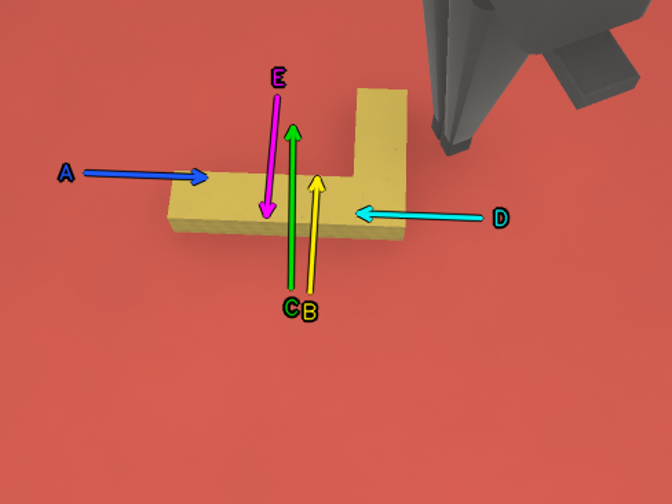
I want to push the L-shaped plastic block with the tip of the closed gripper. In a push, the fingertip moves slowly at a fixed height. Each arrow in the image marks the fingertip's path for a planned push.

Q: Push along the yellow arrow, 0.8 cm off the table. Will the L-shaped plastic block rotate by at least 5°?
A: No.
